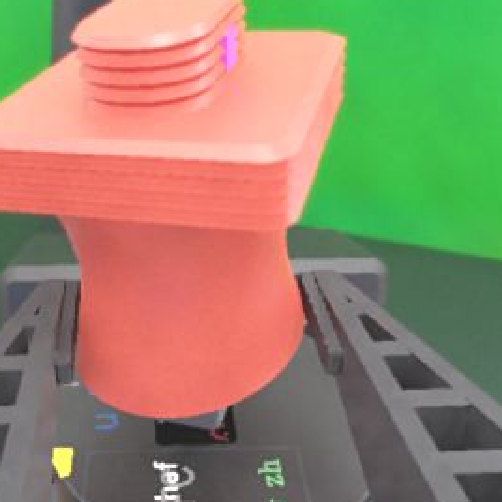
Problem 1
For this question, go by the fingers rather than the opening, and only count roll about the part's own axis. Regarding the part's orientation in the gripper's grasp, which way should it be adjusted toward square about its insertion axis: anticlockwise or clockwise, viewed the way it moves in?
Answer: Anticlockwise
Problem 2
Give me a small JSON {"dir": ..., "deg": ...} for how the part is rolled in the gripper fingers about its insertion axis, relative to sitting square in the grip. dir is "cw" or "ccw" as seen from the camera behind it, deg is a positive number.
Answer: {"dir": "cw", "deg": 21}
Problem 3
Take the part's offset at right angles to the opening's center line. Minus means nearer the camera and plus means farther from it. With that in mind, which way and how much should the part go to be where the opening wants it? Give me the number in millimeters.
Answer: +3.1 mm
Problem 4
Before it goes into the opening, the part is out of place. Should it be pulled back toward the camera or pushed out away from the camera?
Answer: Pushed out
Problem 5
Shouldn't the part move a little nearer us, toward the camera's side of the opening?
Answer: No
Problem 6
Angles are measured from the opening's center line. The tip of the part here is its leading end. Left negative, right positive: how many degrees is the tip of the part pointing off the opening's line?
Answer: 4°
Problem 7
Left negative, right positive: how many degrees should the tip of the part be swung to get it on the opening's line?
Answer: -4°
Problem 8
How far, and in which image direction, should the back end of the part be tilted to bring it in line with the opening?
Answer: 4° to the right
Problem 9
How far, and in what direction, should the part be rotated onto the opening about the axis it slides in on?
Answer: 20 degrees counterclockwise
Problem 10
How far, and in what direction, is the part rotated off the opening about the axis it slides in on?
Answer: 20 degrees clockwise
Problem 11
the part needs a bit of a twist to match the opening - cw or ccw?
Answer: ccw
